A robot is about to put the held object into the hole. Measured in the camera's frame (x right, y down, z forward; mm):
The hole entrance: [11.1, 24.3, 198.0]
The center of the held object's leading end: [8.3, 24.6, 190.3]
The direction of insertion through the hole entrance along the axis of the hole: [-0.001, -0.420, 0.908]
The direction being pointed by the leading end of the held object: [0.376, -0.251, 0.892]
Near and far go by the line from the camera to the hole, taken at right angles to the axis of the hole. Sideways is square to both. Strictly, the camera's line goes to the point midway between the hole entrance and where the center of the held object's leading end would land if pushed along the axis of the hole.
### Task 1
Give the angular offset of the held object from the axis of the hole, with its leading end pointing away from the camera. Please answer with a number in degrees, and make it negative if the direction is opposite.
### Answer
11
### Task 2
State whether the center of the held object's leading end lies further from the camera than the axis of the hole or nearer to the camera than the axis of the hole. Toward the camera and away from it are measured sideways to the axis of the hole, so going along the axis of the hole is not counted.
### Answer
nearer
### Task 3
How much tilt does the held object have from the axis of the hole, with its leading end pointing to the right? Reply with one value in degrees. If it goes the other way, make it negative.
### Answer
21
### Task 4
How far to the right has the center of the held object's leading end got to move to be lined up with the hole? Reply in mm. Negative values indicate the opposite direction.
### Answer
2
